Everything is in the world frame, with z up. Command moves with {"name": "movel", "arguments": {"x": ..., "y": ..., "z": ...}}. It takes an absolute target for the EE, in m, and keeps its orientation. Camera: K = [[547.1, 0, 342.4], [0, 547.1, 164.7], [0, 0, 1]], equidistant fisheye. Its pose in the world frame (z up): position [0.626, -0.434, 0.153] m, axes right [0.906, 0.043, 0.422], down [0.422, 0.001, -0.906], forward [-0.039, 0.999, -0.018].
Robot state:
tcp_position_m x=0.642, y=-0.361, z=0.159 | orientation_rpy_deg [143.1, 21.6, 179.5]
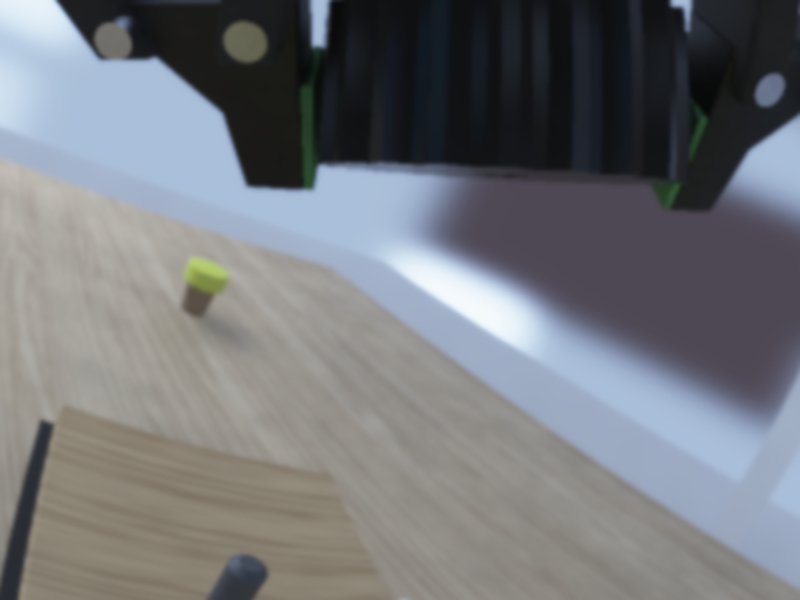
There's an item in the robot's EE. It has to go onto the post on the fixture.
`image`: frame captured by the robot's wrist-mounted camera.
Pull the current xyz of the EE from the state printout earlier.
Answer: x=0.642, y=-0.361, z=0.159
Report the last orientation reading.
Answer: [143.1, 21.6, 179.5]
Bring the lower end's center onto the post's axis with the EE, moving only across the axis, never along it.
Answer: {"name": "movel", "arguments": {"x": 0.635, "y": -0.367, "z": 0.159}}
